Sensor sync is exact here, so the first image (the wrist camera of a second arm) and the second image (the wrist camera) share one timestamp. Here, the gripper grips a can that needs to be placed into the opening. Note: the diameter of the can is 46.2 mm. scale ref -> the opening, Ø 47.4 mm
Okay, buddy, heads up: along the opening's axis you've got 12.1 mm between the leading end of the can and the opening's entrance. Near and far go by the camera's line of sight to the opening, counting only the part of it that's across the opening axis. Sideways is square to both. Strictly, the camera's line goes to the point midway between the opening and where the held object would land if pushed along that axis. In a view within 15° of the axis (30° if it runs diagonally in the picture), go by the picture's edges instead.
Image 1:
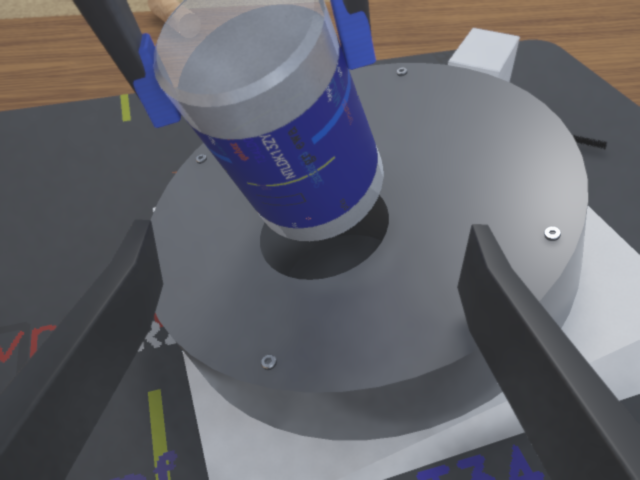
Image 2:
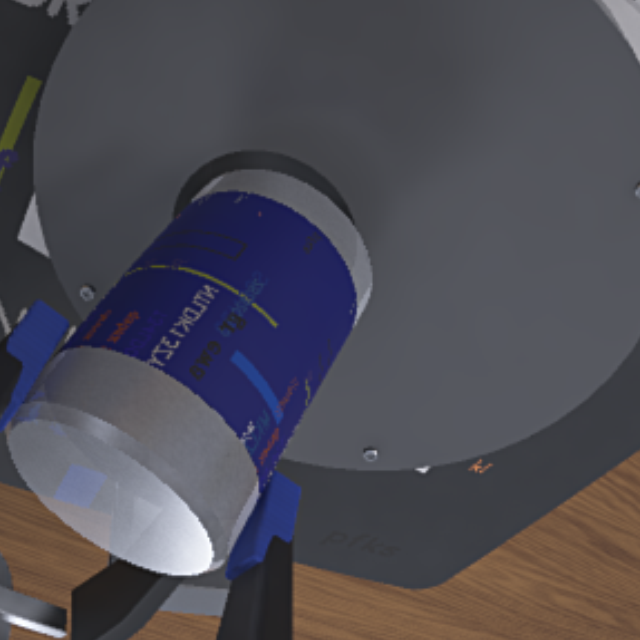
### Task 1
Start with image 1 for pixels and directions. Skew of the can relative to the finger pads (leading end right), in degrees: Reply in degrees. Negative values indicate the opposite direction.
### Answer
6

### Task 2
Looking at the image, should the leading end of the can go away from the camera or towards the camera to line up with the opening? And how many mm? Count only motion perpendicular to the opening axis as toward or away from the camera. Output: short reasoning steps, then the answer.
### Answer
Image 1: leading end at (319, 184), opening at (323, 226)
Image 2: leading end at (281, 252), opening at (262, 238)
Let g be the gap along the axis, d the offset away from image 1's camera, and s the offset to the right in image 1
s ≈ 3.9 mm
In image 1 it looks 14.1 mm out along the axis: 0.72 g + 0.7 d - 0.01 s = 14.1
In image 2 it looks 0.9 mm out along the axis: 0.55 g - 0.82 d + 0.16 s = 0.9
Solving: g = 12.1 mm, d = 7.8 mm
Answer: Towards, 7.8 mm

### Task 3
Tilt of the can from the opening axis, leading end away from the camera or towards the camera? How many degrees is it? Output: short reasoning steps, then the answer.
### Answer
Leading end at (319, 184)
50 mm back along its center line: (267, 89)
If it were straight, that would be at (275, 60)
The difference has a component of 19.7 px towards the camera
At about 1.81 px/mm, that's 19.7 / 1.81 = 10.9 mm
Its back end leans asin(10.9 / 50) = 13° that way, so its leading end points away from the camera
Answer: Away, 13 deg

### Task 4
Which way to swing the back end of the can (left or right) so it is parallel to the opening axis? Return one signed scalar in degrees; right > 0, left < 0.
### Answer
6
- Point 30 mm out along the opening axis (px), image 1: (299, 163)
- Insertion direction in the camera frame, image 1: [0.25, 0.65, 0.72]
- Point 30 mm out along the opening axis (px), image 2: (226, 307)
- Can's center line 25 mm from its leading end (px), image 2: (229, 321)
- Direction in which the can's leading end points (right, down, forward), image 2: [0.28, -0.74, 0.62]
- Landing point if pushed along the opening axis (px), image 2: (293, 226)
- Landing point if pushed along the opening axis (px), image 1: (328, 208)

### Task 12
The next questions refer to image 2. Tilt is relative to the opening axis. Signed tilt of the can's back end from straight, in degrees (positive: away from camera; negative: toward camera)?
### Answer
+11°

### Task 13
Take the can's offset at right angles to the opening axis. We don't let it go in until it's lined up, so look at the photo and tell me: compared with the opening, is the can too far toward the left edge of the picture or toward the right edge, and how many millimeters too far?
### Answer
Toward the right edge, 5.5 mm

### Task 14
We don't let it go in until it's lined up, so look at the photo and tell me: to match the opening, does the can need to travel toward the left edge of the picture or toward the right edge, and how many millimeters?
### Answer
Toward the left edge, 5.5 mm

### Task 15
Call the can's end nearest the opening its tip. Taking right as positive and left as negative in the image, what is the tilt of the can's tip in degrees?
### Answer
8°

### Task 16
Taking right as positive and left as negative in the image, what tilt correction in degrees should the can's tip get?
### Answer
-8°
